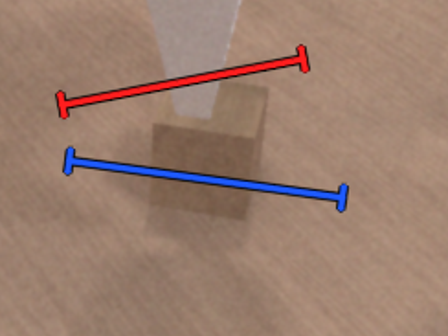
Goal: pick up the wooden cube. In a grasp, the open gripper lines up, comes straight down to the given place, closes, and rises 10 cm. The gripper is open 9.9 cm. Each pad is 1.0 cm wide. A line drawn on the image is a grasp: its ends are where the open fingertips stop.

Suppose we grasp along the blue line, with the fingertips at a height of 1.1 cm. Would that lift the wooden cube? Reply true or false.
true
